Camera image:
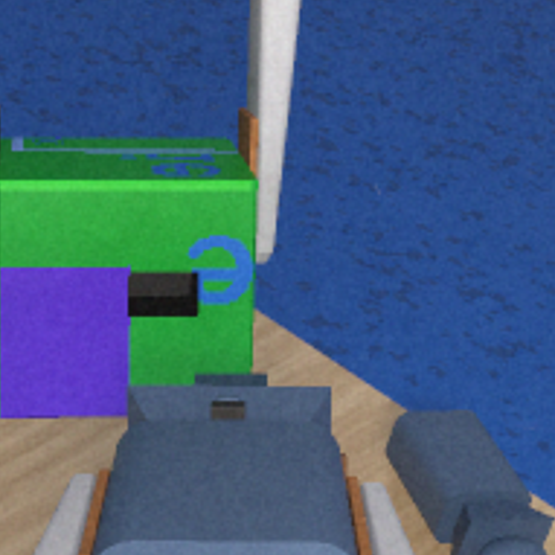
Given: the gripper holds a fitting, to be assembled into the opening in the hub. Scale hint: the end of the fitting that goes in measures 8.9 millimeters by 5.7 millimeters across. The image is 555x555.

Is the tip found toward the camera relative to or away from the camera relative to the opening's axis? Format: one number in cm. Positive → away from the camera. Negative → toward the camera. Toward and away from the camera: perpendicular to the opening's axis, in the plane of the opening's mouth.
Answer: 0.96

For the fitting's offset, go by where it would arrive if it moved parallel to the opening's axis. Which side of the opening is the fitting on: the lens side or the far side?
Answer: the far side

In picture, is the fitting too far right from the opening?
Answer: Yes

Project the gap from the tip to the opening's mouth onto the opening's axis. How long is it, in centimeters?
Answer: 1.84 cm

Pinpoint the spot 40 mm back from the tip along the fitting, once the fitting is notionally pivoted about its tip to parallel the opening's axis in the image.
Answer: (281, 530)

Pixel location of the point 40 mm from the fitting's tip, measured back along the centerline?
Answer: (226, 526)

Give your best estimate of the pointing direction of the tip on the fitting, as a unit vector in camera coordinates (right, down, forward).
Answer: [0.01, -0.18, 0.98]

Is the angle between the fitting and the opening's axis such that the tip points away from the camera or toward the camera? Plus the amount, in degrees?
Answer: Away, 3.1 deg

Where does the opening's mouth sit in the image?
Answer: (163, 294)

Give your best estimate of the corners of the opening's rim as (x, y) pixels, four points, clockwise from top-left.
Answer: (128, 272), (199, 271), (198, 316), (127, 317)

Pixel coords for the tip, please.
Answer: (230, 394)

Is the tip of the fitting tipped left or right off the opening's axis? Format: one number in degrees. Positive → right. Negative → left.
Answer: 7.2

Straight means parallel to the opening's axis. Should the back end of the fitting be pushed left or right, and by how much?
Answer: Right, 7.2°

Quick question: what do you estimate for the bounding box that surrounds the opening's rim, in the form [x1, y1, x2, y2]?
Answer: [127, 271, 199, 317]

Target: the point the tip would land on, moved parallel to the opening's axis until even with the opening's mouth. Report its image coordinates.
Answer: (213, 348)

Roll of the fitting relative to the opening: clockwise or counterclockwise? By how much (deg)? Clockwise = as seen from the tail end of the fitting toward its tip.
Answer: Counterclockwise, 1.5 deg
